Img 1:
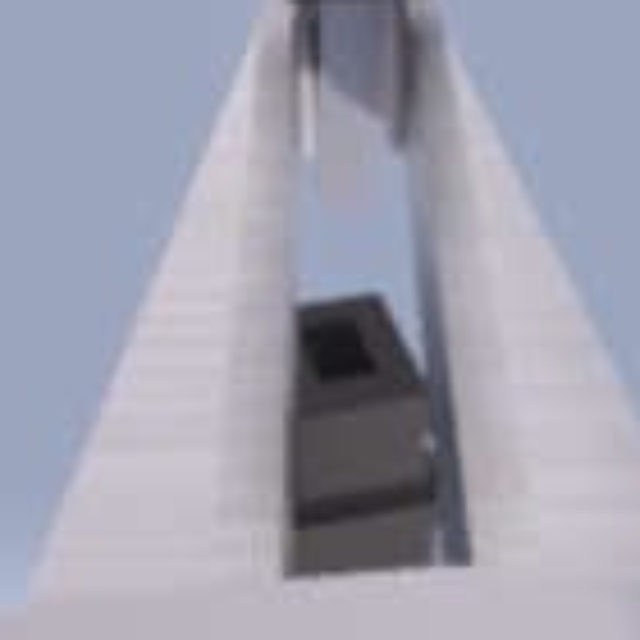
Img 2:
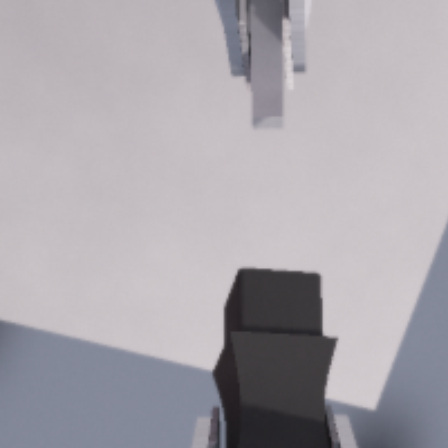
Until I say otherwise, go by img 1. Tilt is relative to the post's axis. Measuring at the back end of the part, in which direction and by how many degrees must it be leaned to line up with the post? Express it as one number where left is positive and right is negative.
+2°
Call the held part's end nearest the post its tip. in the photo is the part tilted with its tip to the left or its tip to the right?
left
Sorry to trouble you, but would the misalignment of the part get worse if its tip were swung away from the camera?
Yes
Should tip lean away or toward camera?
toward
